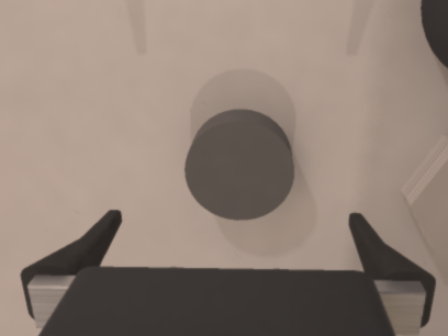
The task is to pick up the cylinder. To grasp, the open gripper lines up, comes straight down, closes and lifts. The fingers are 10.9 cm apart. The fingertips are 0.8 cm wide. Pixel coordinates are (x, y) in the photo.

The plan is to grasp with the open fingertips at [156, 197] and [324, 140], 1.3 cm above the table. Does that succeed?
Yes
